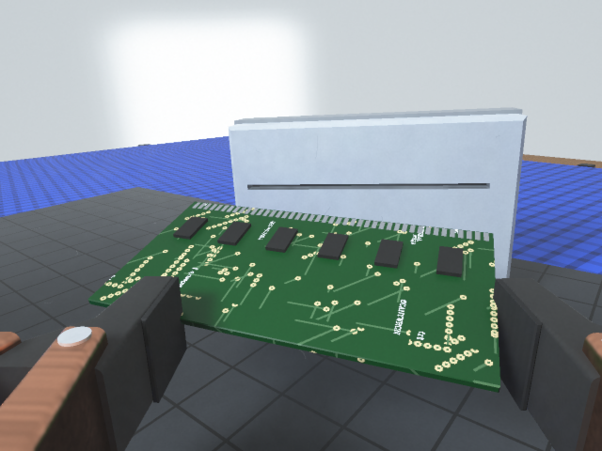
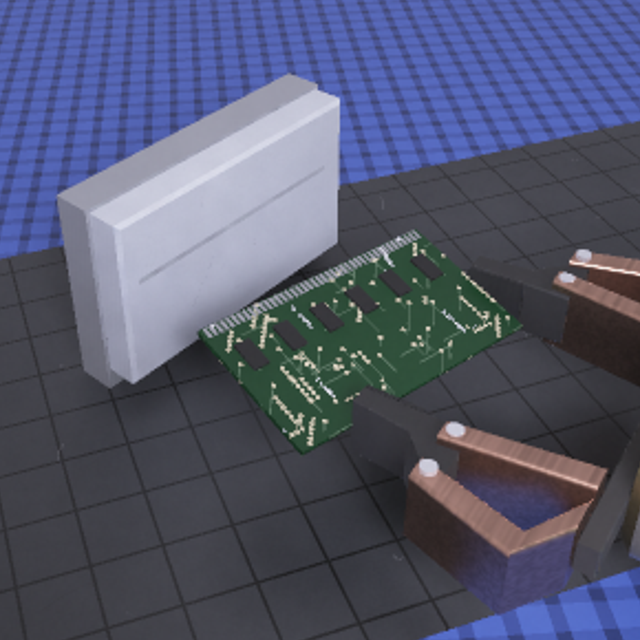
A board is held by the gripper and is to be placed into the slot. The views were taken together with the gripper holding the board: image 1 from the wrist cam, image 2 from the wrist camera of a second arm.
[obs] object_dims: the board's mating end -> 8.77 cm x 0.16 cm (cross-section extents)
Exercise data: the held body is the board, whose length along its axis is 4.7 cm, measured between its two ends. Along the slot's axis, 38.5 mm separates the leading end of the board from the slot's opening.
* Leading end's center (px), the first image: (326, 217)
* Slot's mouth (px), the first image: (361, 186)
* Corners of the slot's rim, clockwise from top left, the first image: (251, 184), (484, 183), (484, 188), (252, 189)
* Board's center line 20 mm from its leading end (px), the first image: (304, 258)
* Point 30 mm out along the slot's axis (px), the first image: (355, 209)
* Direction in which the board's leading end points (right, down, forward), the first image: [0.33, -0.53, 0.78]
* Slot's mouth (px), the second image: (238, 220)
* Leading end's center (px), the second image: (313, 277)
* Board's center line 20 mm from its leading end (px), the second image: (356, 321)
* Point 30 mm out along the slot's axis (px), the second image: (307, 255)
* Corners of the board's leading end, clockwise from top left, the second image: (203, 327), (410, 230), (409, 234), (202, 331)
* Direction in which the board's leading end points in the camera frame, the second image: [-0.59, -0.61, 0.53]
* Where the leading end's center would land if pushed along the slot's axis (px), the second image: (222, 230)
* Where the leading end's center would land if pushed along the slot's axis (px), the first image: (341, 187)
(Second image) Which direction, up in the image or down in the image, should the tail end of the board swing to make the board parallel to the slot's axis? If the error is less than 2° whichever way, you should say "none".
Up
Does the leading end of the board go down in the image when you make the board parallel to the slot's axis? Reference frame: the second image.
Yes
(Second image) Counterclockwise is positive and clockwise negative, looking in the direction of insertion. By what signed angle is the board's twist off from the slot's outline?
-2°
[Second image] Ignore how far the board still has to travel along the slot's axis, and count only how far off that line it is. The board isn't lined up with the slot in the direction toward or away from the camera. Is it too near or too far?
Too near
